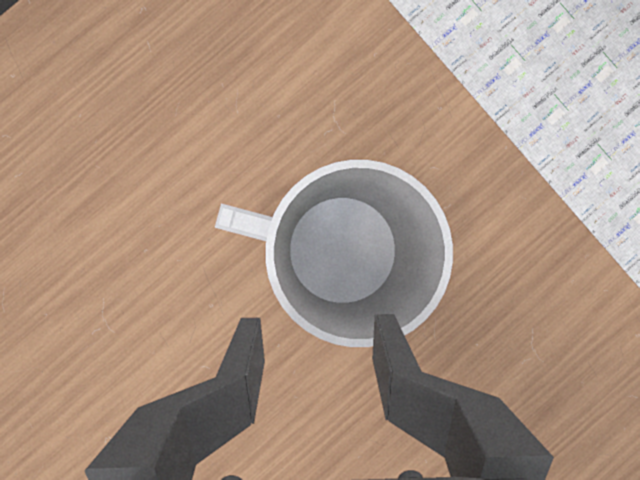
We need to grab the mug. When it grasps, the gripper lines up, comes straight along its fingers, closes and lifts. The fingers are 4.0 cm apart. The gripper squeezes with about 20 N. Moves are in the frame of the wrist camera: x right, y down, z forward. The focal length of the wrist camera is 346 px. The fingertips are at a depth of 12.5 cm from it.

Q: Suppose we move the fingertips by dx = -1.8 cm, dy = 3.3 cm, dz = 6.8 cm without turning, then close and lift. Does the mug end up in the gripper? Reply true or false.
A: false

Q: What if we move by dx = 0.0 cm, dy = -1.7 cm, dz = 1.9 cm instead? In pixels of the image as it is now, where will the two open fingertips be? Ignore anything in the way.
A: (269, 286) and (365, 284)

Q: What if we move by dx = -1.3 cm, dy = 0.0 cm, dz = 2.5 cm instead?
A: (243, 323) and (335, 321)

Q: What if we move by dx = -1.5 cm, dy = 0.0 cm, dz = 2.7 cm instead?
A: (240, 322) and (330, 319)

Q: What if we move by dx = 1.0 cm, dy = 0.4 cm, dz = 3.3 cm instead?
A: (297, 327) and (384, 324)
